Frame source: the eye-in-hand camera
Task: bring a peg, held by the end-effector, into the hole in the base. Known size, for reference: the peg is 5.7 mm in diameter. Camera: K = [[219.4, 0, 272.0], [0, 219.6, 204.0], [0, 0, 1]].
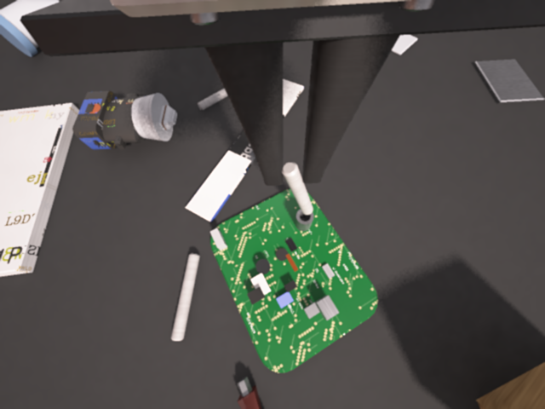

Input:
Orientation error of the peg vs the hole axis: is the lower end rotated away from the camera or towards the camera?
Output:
Away

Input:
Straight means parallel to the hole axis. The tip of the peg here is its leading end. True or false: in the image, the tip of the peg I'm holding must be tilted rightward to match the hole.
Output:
False

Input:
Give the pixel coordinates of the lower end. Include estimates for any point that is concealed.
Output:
[307, 209]

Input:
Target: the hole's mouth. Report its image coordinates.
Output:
[305, 216]

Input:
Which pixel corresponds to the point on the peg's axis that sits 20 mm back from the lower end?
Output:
[300, 193]

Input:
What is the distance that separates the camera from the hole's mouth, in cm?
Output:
11.7 cm

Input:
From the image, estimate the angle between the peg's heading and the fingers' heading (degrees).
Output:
21

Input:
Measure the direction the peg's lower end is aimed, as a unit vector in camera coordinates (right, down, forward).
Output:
[0.29, 0.37, 0.88]

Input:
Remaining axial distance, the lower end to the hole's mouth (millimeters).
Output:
6.1 mm

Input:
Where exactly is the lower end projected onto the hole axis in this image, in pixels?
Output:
[306, 211]

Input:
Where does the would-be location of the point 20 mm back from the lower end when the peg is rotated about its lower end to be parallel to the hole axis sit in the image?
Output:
[313, 192]

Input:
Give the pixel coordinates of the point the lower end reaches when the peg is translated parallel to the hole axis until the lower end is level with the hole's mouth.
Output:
[306, 214]
